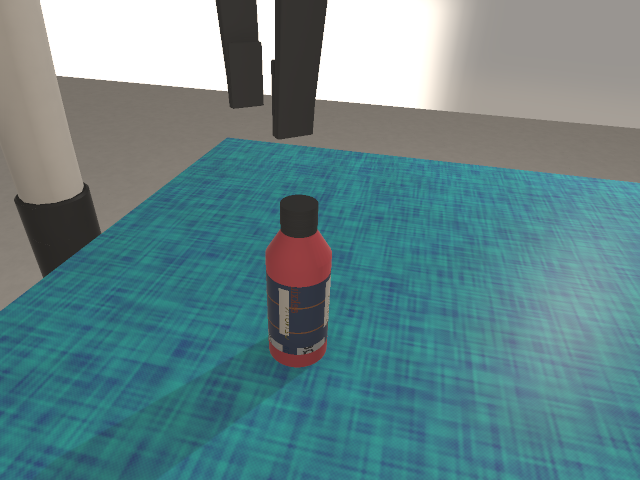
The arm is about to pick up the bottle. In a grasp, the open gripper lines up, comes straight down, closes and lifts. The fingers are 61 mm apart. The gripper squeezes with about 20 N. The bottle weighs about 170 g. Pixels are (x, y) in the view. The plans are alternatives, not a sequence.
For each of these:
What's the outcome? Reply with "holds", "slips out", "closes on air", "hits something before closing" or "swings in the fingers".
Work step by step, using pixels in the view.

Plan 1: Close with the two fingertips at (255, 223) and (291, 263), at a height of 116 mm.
Way in: clear.
The fingers overlap it by 26 mm from their tips.
They meet a corner or a slope.
That's too steep for friction to hold.
Answer: slips out

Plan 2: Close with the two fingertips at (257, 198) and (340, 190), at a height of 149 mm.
Way in: clear.
Between the pads: nothing. They close 7 mm short of it.
Answer: closes on air

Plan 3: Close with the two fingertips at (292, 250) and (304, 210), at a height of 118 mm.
Way in: clear.
The fingers overlap it by 24 mm from their tips.
Width at the pads: 29 mm
Once gripped, the pads press on it about 15° from head-on.
Weight: about 170 g
Center of mass: (298, 292), 1 mm horizontally from the middle of where it's gripped
The pads can hold that.
Answer: holds

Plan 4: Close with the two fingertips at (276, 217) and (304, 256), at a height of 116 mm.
Way in: clear.
The fingers overlap it by 26 mm from their tips.
Width at the pads: 30 mm
Once gripped, the pads press on it about 30° from head-on.
Weight: about 170 g
Center of mass: (298, 292), 6 mm horizontally from the middle of where it's gripped
The pads can hold that.
Answer: holds

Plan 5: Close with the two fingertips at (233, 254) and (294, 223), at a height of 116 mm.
Way in: a finger hits the bottle at (306, 196).
Answer: hits something before closing

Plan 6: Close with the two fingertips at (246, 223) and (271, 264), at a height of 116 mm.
Way in: clear.
Between the pads: nothing. They close 5 mm to the side of it.
Answer: closes on air
